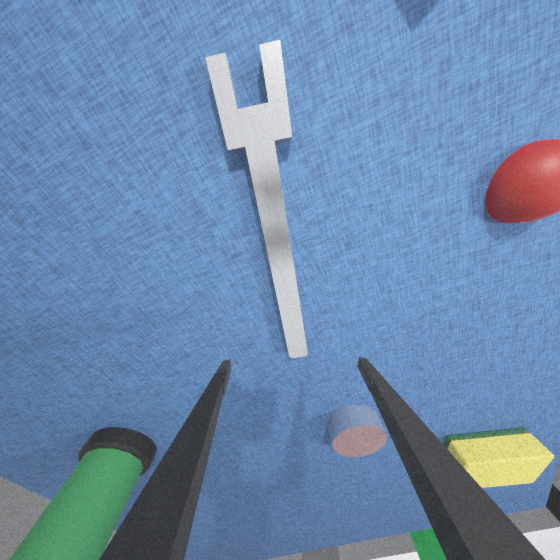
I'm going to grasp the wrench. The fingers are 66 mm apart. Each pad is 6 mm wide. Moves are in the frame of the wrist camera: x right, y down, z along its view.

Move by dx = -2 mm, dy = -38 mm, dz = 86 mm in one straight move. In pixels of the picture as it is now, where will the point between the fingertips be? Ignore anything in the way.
(285, 284)

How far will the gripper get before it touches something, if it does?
About 88 mm
